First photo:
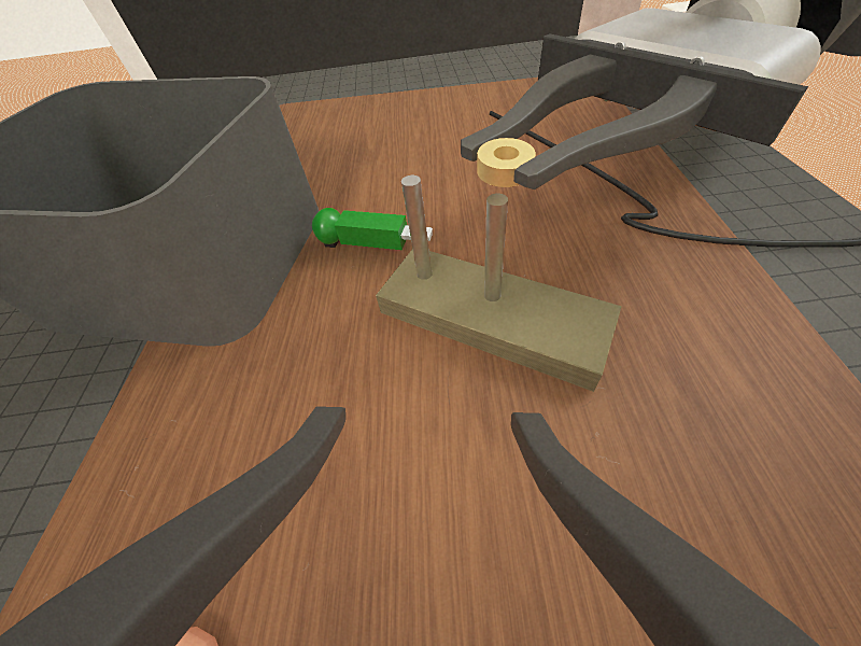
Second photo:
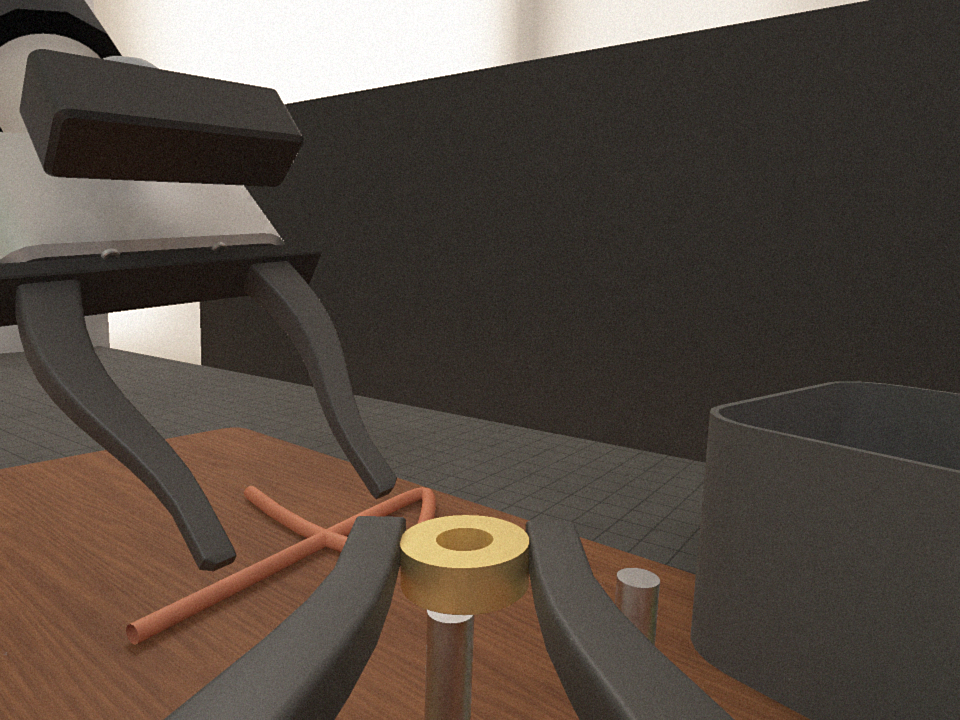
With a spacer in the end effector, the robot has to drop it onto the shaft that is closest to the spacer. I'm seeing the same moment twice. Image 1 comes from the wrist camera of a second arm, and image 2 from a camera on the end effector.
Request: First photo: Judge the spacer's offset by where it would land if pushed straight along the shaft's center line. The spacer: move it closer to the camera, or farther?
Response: Closer
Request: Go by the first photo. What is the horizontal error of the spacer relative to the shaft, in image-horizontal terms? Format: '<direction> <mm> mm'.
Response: right 2.0 mm
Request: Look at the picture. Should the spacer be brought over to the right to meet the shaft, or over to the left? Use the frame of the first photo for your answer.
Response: left
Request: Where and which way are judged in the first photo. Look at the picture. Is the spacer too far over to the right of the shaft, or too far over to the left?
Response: right
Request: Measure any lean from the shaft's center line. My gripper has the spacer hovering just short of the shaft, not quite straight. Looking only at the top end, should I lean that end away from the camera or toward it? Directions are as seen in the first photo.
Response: Away from the camera.
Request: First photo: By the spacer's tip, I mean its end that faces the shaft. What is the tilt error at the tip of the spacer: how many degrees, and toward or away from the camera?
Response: 2° away from the camera
